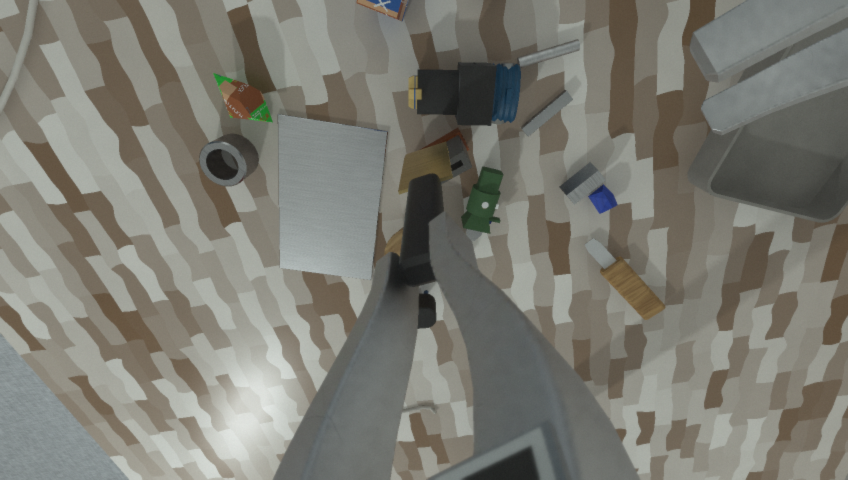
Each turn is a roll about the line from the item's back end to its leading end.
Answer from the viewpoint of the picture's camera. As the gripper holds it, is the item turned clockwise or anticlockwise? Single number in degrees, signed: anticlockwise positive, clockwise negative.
-22
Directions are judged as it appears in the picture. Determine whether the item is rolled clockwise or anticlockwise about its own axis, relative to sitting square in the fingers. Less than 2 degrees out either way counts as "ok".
Clockwise
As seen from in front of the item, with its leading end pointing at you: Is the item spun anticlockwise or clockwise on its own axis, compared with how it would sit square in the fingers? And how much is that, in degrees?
Anticlockwise, 22 degrees
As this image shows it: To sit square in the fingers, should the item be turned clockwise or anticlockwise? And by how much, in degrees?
Anticlockwise, 22 degrees
